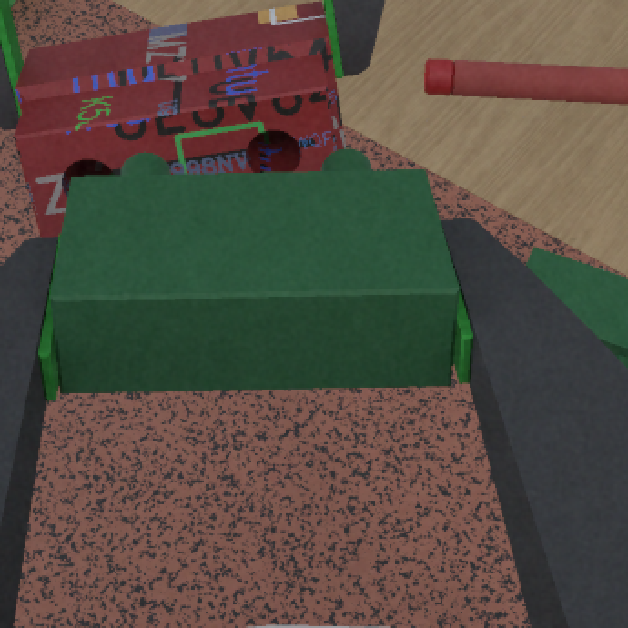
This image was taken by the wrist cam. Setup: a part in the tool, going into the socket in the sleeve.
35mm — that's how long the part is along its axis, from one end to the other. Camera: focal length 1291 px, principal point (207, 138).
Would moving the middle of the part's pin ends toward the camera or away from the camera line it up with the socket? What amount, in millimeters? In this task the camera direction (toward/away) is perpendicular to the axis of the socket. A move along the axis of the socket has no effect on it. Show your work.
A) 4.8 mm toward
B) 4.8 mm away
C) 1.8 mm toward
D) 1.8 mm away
Leading end at (245, 169), socket at (180, 169)
Gap along the axis ≈ 9.5 mm
Pushed straight in, it lands at (244, 138)
Its miss has a component of 32.3 px toward the camera
Scale that way ≈ 6.68 px/mm
Offset = 32.3 / 6.68 = 4.8 mm
Answer: B
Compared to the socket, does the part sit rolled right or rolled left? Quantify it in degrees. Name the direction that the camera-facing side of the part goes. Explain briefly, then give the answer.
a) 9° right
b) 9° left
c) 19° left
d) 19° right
Across its leading end, its midline runs from (121, 172) to (370, 167)
Matched to the socket, that would run from (124, 188) to (369, 150)
So it's rolled about 9° right
Answer: a
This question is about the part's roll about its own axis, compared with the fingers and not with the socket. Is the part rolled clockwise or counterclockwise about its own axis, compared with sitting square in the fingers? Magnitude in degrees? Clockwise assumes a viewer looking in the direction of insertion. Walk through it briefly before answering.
Across its leading end, its midline runs from (121, 172) to (370, 167)
Square in the fingers, that would run from (122, 175) to (370, 163)
So it's rolled about 2° clockwise
Answer: Clockwise, 2°
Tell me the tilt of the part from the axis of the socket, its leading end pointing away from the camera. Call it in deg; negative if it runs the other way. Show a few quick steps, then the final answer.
If it were straight, the part would be seen about 27° from end-on
It's seen about 31° from end-on
Its rear end leans 31 - 27 = 4° away from the camera, so its leading end points toward the camera
Answer: -4
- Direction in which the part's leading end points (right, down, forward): [0.00, -0.49, 0.87]
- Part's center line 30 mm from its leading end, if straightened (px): (250, 296)
